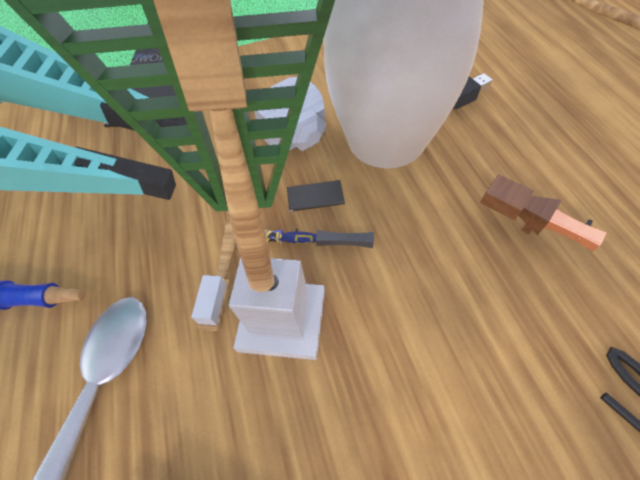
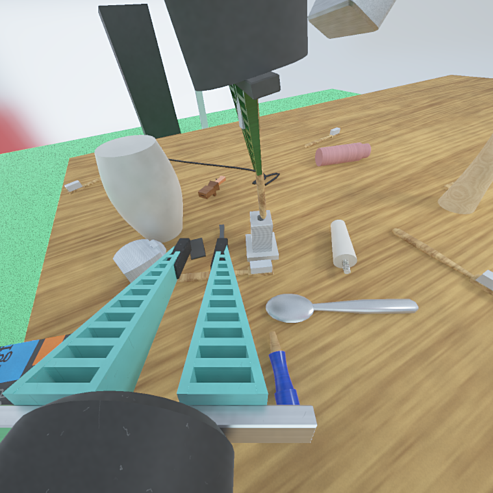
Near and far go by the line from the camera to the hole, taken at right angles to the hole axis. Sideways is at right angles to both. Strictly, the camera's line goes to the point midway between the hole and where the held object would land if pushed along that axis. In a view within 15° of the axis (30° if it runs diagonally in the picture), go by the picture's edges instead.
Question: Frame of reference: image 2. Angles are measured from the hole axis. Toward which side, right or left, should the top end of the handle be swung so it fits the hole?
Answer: right
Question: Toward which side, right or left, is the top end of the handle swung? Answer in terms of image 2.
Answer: left
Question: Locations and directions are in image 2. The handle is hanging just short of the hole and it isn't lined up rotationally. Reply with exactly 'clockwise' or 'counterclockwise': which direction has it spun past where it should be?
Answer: counterclockwise
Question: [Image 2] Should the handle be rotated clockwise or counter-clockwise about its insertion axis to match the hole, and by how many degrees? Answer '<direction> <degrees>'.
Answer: clockwise 14
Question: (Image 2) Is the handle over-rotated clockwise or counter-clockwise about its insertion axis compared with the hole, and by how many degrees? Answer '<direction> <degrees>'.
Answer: counter-clockwise 14
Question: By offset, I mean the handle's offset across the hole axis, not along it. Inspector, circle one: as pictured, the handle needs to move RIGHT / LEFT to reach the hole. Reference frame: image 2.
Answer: Left
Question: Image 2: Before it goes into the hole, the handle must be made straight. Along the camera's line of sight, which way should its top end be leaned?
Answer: Toward the camera
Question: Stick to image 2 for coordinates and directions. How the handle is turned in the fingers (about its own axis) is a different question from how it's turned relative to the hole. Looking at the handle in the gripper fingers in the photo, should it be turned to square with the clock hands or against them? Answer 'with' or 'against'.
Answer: with
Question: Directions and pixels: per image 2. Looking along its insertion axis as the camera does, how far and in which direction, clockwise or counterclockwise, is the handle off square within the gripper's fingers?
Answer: It's 5° counterclockwise off square in the fingers.
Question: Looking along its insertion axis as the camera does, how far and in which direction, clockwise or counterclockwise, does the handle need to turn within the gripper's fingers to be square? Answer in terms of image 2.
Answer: It needs to turn 5° clockwise in the fingers.
